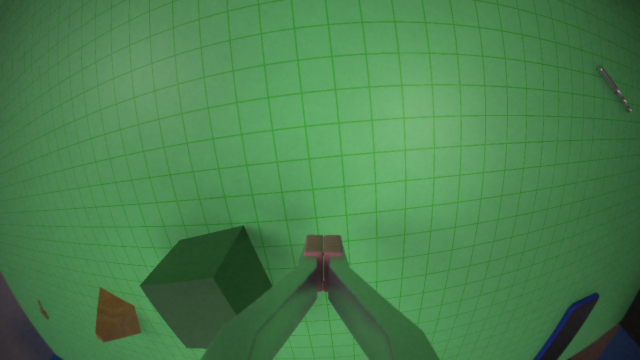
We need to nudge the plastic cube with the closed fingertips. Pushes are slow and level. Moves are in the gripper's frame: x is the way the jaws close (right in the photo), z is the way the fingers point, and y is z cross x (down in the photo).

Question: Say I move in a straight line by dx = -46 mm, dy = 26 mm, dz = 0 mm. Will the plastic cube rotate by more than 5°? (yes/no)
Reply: no

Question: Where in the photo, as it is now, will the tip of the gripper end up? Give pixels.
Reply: (230, 291)
